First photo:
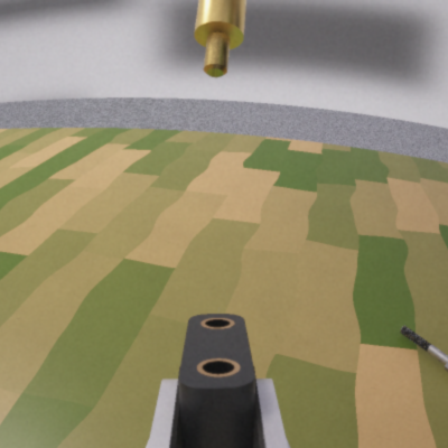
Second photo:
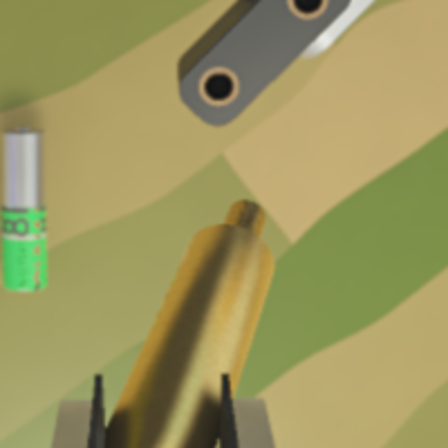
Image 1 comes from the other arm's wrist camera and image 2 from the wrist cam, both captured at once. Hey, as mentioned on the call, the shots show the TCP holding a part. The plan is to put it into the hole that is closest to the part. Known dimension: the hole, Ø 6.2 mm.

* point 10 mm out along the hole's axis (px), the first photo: [217, 283]
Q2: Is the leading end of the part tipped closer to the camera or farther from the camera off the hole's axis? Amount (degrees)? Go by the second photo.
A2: 7° closer
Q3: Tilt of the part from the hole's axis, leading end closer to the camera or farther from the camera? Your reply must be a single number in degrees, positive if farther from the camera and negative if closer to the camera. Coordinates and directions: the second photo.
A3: -7
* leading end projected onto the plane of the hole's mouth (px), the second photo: [219, 87]
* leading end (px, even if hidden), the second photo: [248, 212]
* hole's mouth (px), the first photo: [217, 323]
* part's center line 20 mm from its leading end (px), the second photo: [213, 304]
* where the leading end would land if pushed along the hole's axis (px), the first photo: [217, 323]
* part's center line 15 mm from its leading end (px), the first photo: [220, 24]
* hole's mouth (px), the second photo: [219, 86]
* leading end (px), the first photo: [215, 73]
